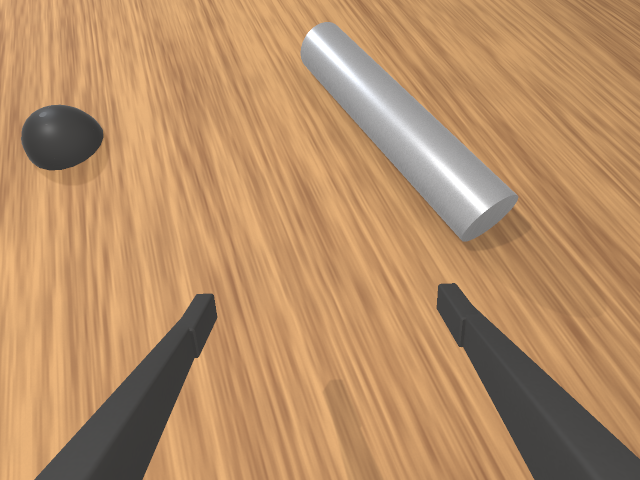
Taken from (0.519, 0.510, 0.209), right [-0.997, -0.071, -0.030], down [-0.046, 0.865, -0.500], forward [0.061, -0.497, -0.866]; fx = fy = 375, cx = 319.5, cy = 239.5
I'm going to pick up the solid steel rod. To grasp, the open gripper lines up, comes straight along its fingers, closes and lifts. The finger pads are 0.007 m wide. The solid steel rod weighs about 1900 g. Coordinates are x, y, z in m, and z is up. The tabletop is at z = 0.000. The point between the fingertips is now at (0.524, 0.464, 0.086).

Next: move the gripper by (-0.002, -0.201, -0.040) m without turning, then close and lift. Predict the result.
The fingers miss it, and close on air.

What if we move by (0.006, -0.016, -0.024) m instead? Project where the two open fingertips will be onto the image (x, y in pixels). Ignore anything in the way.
(225, 288) and (404, 280)

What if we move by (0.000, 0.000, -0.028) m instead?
(234, 329) and (420, 322)

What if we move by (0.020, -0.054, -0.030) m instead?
(216, 219) and (371, 212)

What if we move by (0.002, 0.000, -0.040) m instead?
(236, 337) and (410, 329)

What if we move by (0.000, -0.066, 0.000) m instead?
(247, 160) and (424, 152)

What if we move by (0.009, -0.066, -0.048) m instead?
(248, 220) and (388, 214)

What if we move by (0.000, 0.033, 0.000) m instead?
(192, 409) and (444, 399)

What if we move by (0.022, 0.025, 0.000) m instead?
(130, 378) and (371, 369)
